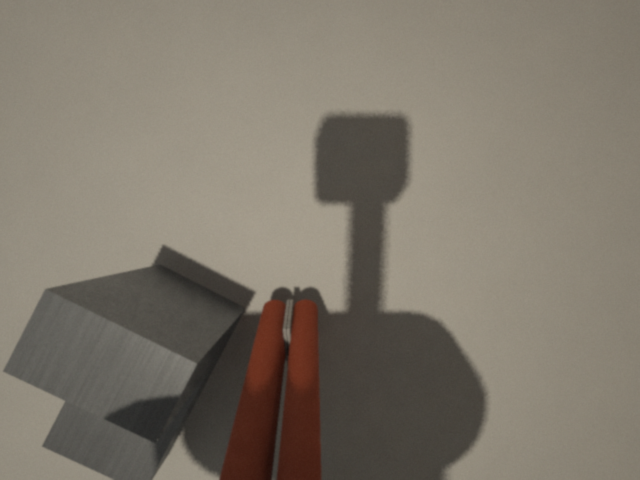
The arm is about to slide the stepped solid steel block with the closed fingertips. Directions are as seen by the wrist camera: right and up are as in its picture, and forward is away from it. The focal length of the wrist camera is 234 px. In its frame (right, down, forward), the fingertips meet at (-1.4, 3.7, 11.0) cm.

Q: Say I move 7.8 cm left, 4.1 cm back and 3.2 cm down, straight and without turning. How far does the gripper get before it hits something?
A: About 1.3 cm

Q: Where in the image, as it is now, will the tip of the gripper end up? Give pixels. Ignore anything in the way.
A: (9, 474)
